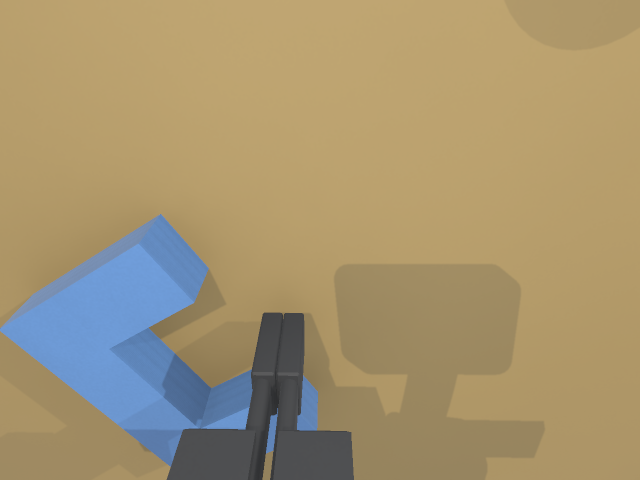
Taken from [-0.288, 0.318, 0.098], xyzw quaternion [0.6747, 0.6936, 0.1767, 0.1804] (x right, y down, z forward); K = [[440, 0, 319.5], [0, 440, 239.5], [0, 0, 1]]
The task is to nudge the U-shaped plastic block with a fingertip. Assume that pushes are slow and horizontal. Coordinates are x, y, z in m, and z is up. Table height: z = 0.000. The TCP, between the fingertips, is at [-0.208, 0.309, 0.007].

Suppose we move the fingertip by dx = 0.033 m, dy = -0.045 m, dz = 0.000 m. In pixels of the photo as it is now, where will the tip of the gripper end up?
[138, 410]

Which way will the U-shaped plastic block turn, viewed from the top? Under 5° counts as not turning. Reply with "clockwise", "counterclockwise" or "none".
clockwise
